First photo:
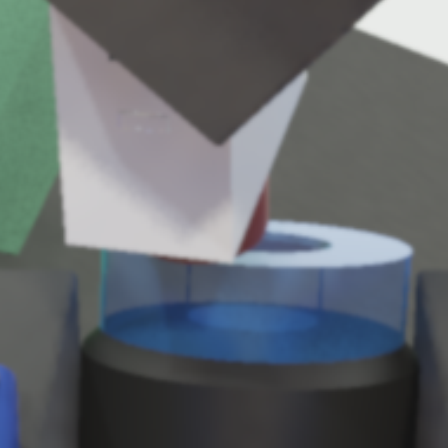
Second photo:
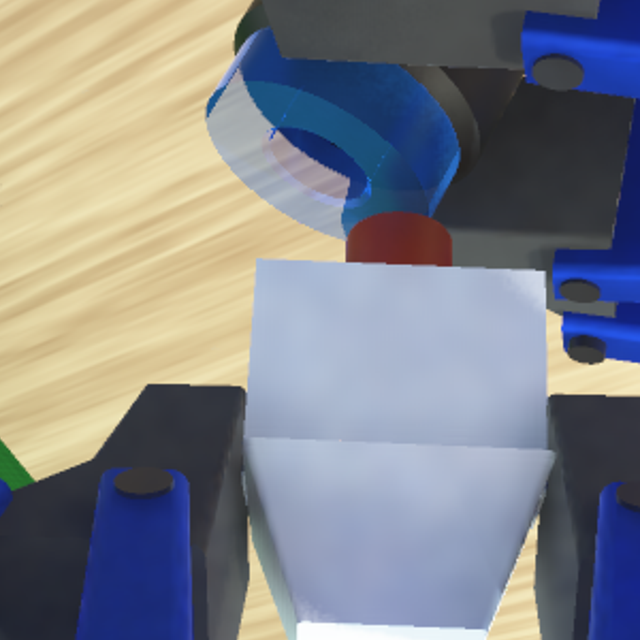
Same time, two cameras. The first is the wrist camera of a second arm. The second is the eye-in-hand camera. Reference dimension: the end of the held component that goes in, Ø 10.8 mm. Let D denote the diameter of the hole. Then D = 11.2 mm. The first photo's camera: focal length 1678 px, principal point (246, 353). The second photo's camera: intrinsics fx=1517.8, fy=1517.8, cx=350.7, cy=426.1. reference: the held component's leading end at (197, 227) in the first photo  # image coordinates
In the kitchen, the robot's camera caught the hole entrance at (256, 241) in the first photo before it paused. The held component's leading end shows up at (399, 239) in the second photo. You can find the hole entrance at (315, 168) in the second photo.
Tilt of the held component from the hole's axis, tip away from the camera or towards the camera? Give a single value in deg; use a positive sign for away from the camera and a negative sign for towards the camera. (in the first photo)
24
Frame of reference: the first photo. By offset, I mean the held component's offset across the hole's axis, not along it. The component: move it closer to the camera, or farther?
Farther
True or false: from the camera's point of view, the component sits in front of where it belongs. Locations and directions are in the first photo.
True
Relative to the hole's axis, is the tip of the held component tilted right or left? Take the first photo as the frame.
right
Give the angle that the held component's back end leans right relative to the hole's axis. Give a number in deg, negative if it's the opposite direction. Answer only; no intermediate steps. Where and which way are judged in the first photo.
-3
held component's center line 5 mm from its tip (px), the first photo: (196, 170)
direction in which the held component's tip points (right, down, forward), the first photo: [0.00, 0.81, 0.59]
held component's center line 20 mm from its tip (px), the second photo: (394, 416)
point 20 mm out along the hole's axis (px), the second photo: (223, 326)
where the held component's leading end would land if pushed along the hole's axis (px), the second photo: (408, 221)
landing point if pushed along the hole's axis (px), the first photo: (196, 256)
